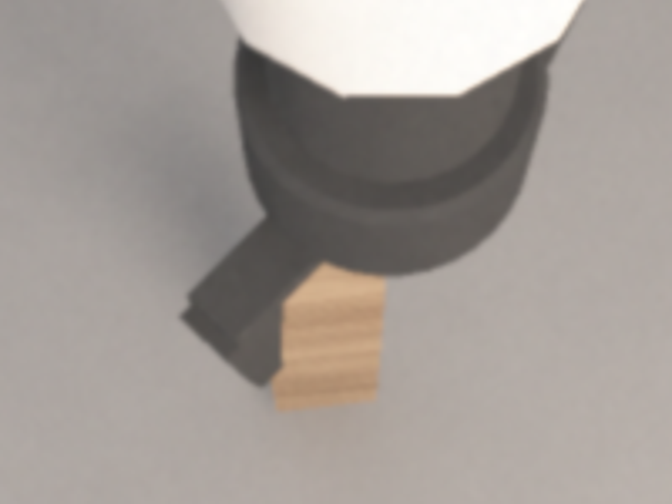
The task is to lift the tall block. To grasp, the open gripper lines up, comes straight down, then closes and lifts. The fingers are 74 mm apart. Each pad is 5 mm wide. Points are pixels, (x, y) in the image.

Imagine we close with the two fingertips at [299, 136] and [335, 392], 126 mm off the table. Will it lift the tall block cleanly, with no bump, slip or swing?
Yes
